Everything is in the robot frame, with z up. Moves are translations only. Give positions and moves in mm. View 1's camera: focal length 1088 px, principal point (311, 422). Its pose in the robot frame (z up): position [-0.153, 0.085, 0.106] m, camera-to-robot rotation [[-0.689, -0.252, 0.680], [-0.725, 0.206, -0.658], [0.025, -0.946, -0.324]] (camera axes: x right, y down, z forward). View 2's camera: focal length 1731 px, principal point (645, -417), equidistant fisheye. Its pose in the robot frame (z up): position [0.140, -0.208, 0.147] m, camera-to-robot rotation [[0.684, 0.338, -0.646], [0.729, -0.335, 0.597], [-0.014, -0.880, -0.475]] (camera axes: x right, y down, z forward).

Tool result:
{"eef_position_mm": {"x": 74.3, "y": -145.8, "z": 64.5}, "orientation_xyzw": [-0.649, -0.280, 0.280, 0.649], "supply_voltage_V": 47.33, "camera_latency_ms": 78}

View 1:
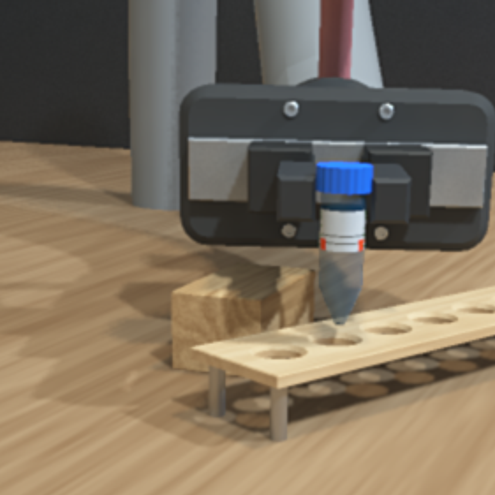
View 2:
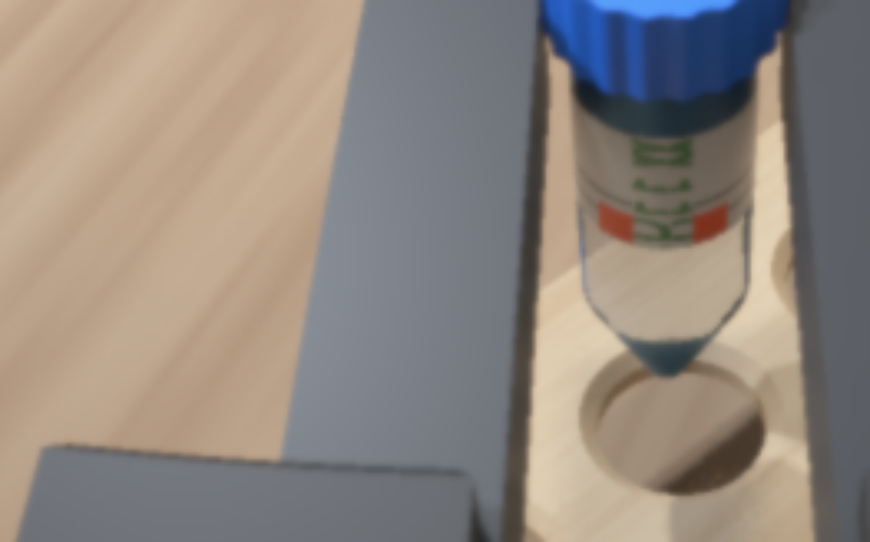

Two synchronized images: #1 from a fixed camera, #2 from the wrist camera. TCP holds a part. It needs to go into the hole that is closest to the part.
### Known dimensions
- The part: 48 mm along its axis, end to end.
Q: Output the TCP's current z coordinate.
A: 64.5 mm
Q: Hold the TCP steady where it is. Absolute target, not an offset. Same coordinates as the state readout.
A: {"x": 74.3, "y": -145.8, "z": 64.5}
